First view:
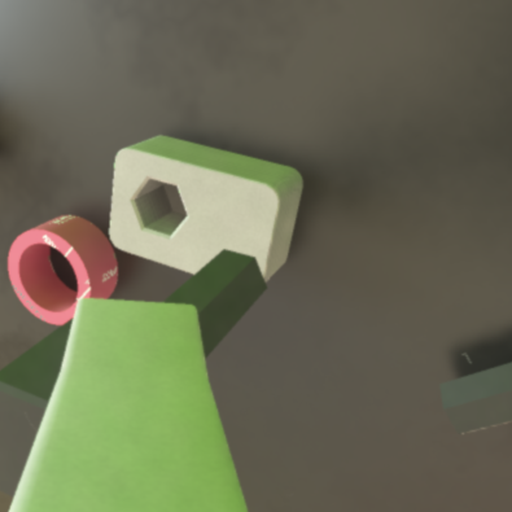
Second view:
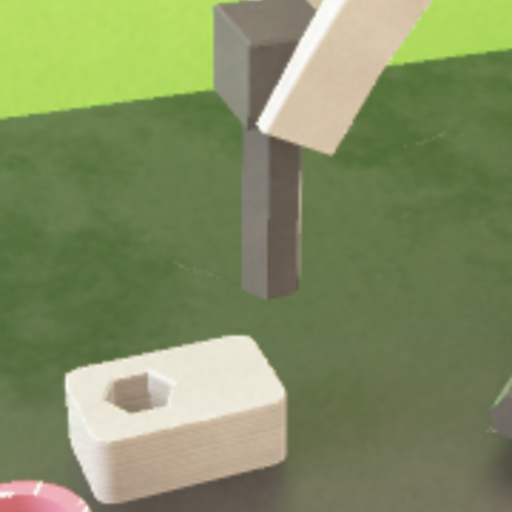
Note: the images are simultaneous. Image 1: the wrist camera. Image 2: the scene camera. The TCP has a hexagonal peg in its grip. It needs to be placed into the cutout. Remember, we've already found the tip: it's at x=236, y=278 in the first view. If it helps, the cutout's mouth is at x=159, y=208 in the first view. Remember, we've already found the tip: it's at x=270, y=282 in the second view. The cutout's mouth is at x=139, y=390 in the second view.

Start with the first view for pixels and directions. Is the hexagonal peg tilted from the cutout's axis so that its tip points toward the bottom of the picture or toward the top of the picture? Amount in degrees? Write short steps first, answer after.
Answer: Tip at x=236, y=278
20 mm back along its center line: x=205, y=309
If it were straight, that would be at x=204, y=307
The difference has a component of 1.3 px toward the bottom of the picture
At about 3.66 px/mm, that's 1.3 / 3.66 = 0.4 mm
Its back end leans asin(0.4 / 20) = 1° that way, so its tip points toward the top of the picture
Answer: Up, 1°
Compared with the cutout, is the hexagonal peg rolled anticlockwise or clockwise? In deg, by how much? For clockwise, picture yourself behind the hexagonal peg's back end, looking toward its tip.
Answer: Anticlockwise, 2°
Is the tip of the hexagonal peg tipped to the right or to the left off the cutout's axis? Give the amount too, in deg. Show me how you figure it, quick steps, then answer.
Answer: Tip at x=236, y=278
20 mm back along its center line: x=205, y=309
If it were straight, that would be at x=204, y=307
The difference has a component of 1.1 px to the right
At about 3.82 px/mm, that's 1.1 / 3.82 = 0.3 mm
Its back end leans asin(0.3 / 20) = 1° that way, so its tip points to the left
Answer: Left, 1°
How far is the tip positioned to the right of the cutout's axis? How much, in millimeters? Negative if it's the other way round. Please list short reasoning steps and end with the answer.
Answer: Tip at x=236, y=278, cutout at x=159, y=208
Gap along the axis ≈ 29.0 mm
Pushed straight in, it lands at x=272, y=245
Its miss has a component of 116.0 px to the right
Scale that way ≈ 2.94 px/mm
Offset = 116.0 / 2.94 = 39.5 mm
Answer: +39.5
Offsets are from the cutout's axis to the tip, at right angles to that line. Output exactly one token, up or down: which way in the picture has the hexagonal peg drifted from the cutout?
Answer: down
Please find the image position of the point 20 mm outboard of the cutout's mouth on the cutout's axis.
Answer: x=127, y=225
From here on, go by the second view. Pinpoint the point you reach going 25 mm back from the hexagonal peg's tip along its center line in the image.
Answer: x=272, y=209
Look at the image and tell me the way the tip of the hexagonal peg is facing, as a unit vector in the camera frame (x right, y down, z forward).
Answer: [-0.10, 0.81, 0.58]
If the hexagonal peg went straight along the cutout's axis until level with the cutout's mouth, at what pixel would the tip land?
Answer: x=271, y=363
